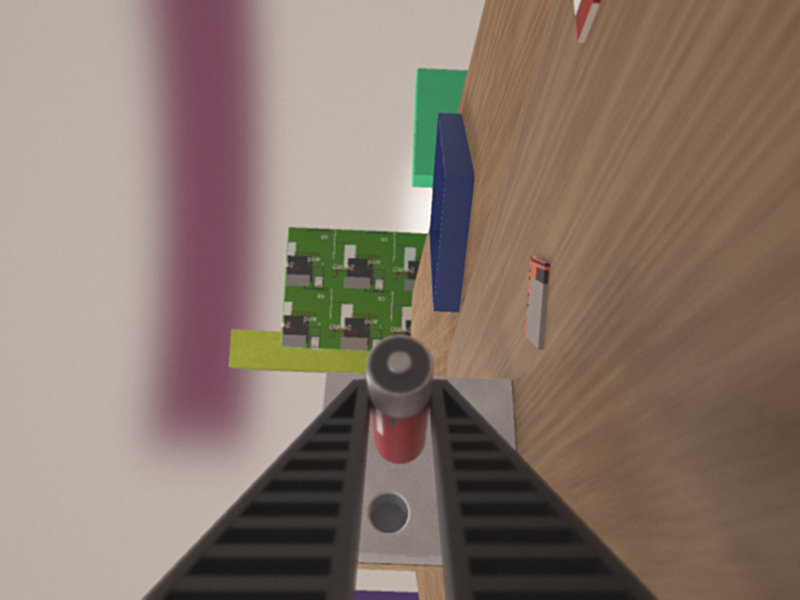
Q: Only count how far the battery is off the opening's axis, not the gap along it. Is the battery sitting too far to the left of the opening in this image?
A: No
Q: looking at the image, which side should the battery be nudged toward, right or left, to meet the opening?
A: left
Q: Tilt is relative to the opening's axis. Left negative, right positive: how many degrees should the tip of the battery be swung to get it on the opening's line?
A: -2°
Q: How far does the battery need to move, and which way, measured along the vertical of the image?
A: 3.0 mm toward the bottom
